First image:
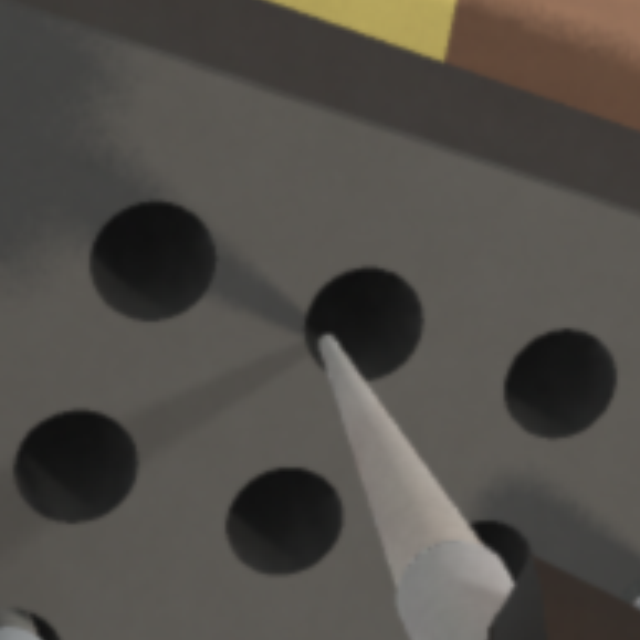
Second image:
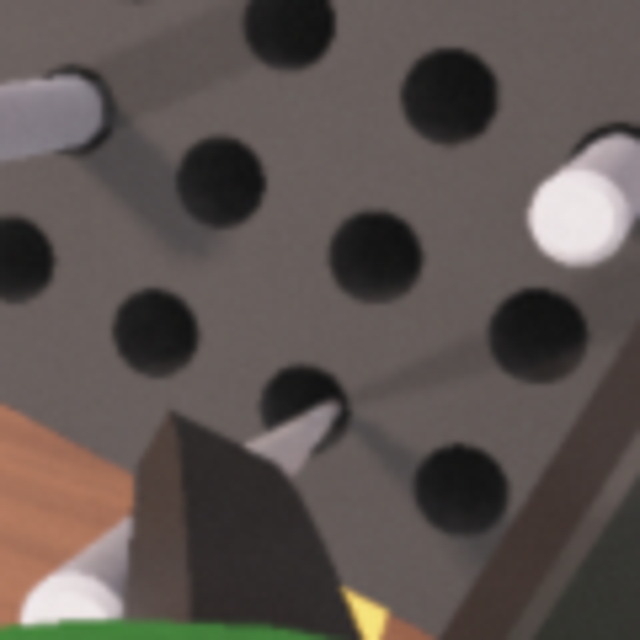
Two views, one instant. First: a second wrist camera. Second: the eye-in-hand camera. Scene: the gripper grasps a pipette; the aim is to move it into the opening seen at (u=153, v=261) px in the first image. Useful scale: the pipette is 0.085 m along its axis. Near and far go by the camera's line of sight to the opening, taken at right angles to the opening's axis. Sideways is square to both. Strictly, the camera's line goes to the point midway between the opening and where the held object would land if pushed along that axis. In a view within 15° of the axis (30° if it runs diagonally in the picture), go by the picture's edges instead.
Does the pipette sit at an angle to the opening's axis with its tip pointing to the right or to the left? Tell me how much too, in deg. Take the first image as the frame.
2° right
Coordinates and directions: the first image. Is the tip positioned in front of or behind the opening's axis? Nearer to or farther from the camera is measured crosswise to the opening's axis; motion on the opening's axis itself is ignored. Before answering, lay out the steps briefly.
The first image: tip at (326, 343), opening at (153, 261)
The second image: tip at (333, 407), opening at (461, 490)
Let g be the gap along the axis, d the offset away from the first image's camera, and s the offset to the right in the first image
s ≈ 9.8 mm
In the first image it looks 12.3 mm out along the axis: 0.35 g + 0.93 d - 0.07 s = 12.3
In the second image it looks -0.1 mm out along the axis: 0.3 g - 0.59 d + 0.75 s = -0.1
Solving: g = 1.5 mm, d = 13.4 mm
So: behind
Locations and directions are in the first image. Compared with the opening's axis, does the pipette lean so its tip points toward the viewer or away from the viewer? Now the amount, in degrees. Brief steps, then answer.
If it were straight, the pipette would be seen about 24° from end-on
It's seen about 26° from end-on
Its back end leans 26 - 24 = 2° away from the viewer, so its tip points toward the viewer
So: 2° toward
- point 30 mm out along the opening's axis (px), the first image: (213, 397)
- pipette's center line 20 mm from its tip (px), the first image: (376, 442)
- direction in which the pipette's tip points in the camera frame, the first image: [-0.24, -0.40, 0.88]
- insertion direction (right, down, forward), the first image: [-0.26, -0.37, 0.89]
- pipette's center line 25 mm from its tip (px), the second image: (280, 453)
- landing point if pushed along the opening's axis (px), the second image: (335, 405)
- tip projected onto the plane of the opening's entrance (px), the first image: (323, 338)
